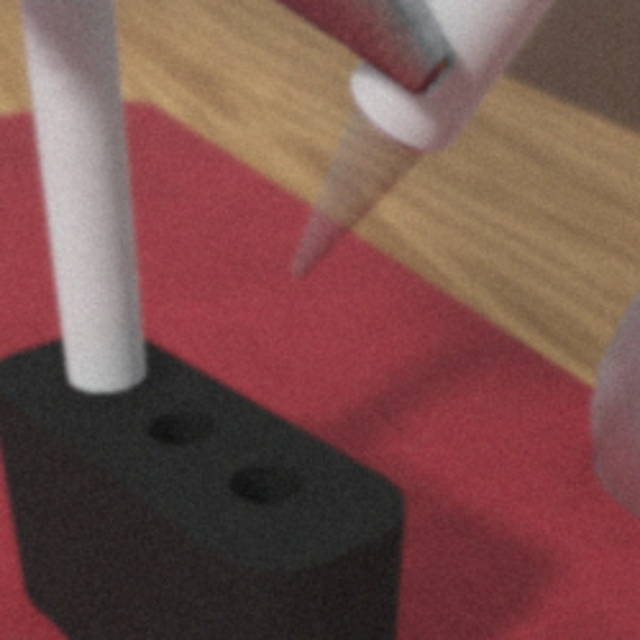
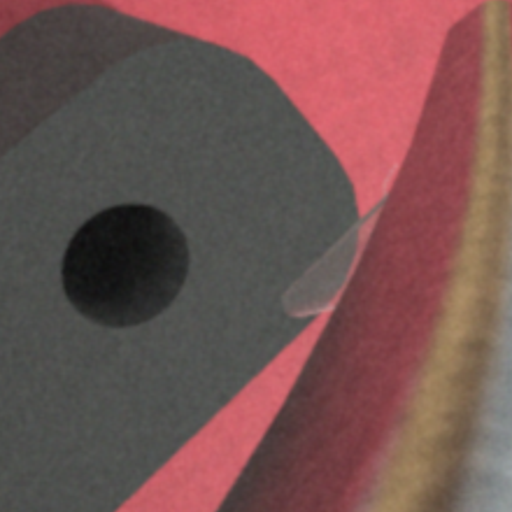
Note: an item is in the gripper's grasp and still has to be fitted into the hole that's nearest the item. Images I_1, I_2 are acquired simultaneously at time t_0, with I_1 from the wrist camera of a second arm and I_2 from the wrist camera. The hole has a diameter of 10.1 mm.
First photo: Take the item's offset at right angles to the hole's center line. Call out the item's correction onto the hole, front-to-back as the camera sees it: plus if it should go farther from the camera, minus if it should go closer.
+3.5 mm
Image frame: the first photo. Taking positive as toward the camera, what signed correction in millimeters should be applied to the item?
-3.5 mm
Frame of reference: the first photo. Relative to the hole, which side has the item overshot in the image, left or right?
Right
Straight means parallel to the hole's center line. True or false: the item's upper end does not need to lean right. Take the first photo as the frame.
true
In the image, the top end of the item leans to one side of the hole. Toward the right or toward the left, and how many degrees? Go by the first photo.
Toward the right, 28°
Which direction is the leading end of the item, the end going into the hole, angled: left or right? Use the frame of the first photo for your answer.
left
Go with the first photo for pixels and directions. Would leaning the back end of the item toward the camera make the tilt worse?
Yes
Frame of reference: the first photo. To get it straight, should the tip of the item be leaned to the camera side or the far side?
Lean it 18° to the camera side.
